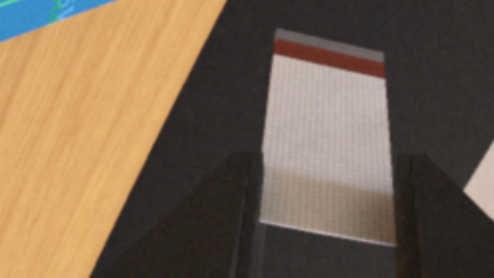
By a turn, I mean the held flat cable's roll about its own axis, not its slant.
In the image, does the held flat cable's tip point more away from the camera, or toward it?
away
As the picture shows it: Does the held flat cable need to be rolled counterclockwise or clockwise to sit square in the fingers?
counterclockwise
